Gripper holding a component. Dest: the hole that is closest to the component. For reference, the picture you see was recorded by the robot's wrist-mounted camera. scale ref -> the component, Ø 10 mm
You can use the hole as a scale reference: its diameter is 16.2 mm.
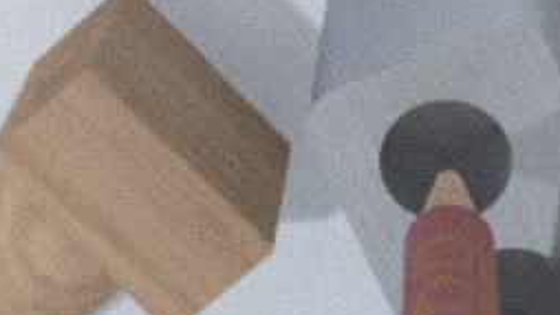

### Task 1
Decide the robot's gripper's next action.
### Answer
It's lined up and straight, so slide it straight in.
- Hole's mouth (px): (445, 161)
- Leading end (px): (448, 163)
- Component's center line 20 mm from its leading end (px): (449, 236)
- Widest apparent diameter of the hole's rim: 134 px
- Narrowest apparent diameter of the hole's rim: 122 px
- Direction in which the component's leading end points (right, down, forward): [0.00, -0.36, 0.93]
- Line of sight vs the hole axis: 24°
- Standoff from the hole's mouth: 1.0 mm
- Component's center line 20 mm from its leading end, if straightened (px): (449, 235)
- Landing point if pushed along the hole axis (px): (448, 159)
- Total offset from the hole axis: 0.4 mm
